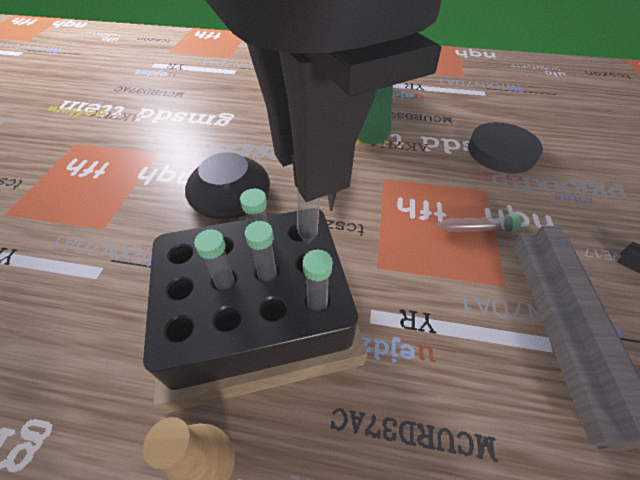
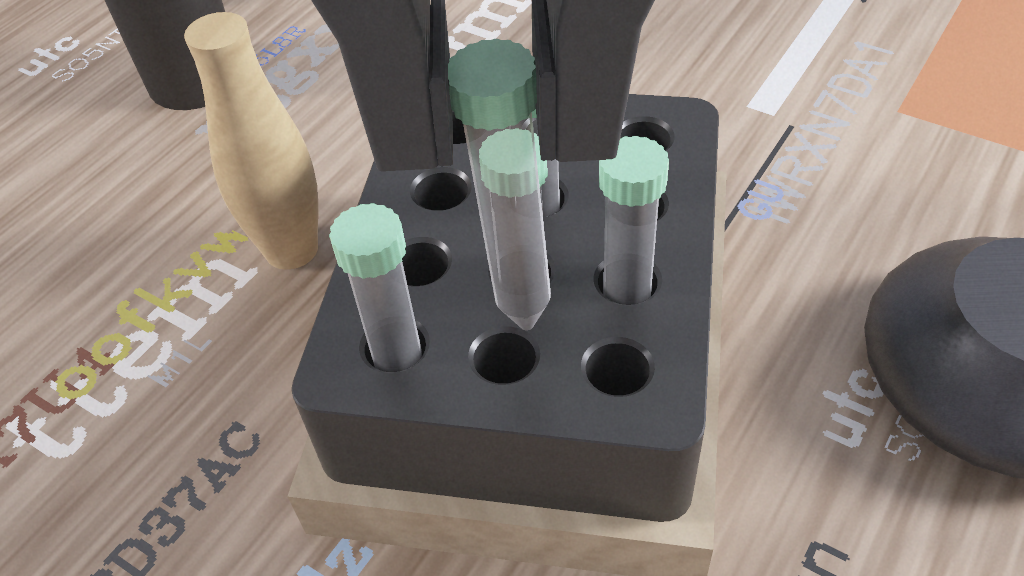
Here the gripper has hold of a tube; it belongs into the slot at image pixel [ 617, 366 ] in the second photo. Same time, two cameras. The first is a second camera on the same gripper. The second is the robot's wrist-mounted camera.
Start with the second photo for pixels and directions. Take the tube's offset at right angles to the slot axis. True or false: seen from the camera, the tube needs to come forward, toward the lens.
True
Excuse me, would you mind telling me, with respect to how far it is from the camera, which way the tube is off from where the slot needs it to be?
Too far from the camera
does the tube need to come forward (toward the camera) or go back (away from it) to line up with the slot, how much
forward, 1 mm
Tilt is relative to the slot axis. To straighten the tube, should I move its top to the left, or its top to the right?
Top to the right
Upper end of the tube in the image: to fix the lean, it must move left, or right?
right
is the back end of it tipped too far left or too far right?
left
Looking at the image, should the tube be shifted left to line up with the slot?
No
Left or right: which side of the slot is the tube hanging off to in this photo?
left
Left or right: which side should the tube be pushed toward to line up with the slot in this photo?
right
